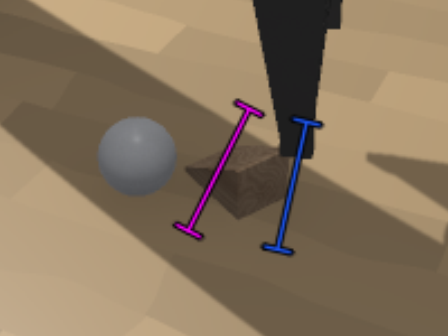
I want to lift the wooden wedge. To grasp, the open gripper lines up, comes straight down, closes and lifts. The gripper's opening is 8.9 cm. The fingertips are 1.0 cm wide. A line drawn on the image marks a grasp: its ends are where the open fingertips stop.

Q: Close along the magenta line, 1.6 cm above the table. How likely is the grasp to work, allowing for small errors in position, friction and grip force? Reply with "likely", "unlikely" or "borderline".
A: unlikely
